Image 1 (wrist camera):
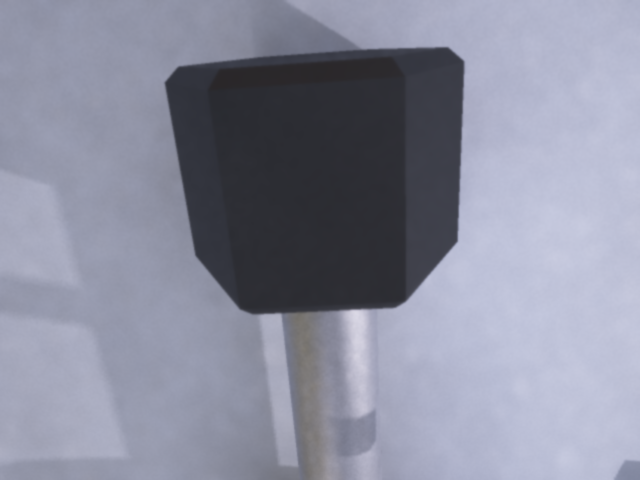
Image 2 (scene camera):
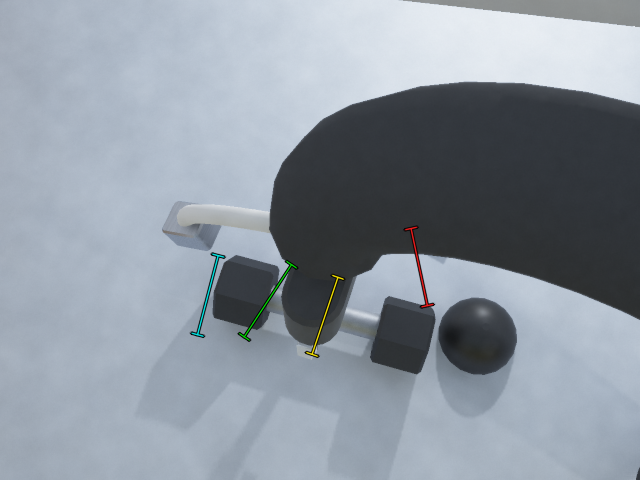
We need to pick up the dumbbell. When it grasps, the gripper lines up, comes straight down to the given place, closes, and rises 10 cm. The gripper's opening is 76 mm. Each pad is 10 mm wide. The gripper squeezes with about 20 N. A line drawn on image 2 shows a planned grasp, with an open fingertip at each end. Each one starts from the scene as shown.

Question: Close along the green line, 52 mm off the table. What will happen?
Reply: It slips out of the fingers as they lift.

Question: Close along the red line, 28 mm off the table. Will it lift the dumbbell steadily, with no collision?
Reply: No

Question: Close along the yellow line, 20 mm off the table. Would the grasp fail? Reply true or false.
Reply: false
